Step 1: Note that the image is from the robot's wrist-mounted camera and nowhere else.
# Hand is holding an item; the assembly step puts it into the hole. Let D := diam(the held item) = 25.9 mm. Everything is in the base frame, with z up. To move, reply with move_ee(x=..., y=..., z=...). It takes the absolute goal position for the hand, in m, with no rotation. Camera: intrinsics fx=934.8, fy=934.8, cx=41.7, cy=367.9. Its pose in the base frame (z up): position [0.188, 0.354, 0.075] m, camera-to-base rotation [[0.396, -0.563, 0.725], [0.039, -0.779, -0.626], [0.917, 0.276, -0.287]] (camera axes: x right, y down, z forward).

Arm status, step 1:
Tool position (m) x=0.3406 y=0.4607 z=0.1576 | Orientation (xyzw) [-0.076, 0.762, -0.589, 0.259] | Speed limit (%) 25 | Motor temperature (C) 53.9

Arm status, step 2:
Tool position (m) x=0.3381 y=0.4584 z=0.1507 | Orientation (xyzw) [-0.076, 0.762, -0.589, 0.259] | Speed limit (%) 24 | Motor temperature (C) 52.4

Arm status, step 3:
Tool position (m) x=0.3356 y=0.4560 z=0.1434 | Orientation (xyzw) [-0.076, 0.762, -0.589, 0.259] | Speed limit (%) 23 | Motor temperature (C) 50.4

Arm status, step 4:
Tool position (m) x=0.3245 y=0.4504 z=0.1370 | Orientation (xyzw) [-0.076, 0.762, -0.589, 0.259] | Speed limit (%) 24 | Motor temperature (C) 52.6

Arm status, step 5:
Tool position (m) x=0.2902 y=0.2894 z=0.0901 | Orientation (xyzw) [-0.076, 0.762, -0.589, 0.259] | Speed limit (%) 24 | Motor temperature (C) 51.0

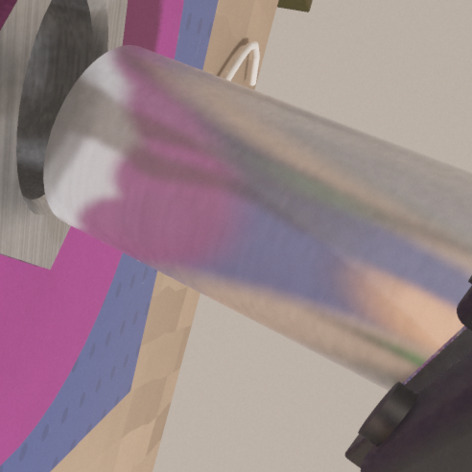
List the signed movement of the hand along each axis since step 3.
x=-0.0454 y=-0.1666 z=-0.0533
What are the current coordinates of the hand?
x=0.2902 y=0.2894 z=0.0901
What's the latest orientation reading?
[-0.076, 0.762, -0.589, 0.259]
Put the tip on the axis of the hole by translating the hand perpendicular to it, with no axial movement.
move_ee(x=0.2881, y=0.2951, z=0.0901)
